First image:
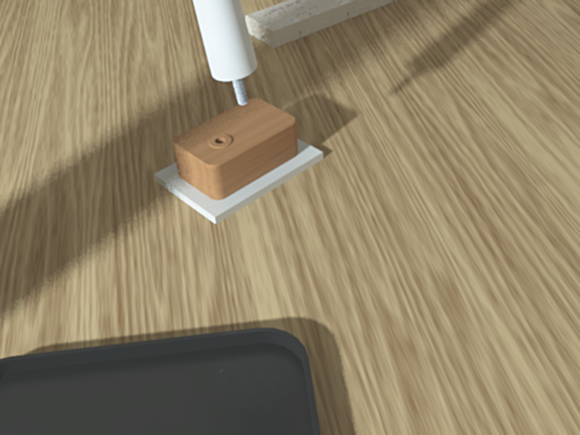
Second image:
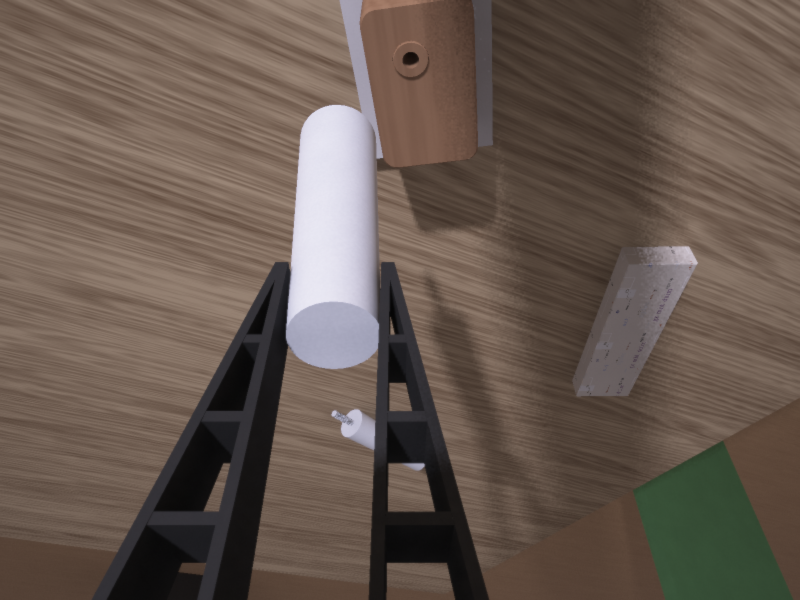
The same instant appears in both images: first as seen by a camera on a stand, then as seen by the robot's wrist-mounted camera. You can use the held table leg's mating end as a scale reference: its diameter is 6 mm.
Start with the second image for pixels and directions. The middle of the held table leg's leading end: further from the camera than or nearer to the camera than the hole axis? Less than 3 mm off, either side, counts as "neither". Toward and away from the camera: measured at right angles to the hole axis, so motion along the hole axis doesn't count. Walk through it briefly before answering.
The second image: tip at (339, 116), hole at (410, 60)
The first image: tip at (243, 102), hole at (220, 140)
Let g be the gap along the axis, d the offset away from the second image's camera, and s the offset to the right in the second image
s ≈ -26.9 mm
In the second image it looks 18.3 mm out along the axis: 0.4 g + 0.91 d + 0.12 s = 18.3
In the first image it looks 19.8 mm out along the axis: 0.84 g + 0.2 d + 0.51 s = 19.8
Solving: g = 38.3 mm, d = 6.8 mm
So: further
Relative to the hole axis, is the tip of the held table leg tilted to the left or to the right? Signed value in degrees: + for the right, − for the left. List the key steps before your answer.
Tip at (339, 116)
50 mm back along its center line: (337, 182)
If it were straight, that would be at (327, 197)
The difference has a component of 10.5 px to the right
At about 3.24 px/mm, that's 10.5 / 3.24 = 3.2 mm
Its rear end leans asin(3.2 / 50) = 4° that way, so its tip points to the left
So: -4
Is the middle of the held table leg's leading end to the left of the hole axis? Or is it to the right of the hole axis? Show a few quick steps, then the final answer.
Tip at (339, 116), hole at (410, 60)
Gap along the axis ≈ 38.4 mm
Pushed straight in, it lands at (346, 70)
Its miss has a component of 64.0 px to the left
Scale that way ≈ 2.38 px/mm
Offset = 64.0 / 2.38 = 26.9 mm
So: left
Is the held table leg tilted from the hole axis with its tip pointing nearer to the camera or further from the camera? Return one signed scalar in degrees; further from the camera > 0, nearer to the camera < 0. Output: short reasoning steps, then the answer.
If it were straight, the held table leg would be seen about 29° from end-on
It's seen about 23° from end-on
Its rear end leans 29 - 23 = 6° nearer to the camera, so its tip points further from the camera
So: +6
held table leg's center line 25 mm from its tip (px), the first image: (233, 63)
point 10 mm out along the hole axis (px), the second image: (411, 70)
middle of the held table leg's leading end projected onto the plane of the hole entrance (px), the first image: (249, 157)
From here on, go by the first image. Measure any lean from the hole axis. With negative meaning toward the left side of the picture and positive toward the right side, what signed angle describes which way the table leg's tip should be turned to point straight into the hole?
-7°
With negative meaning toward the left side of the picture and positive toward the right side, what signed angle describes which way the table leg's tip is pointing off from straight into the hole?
+7°
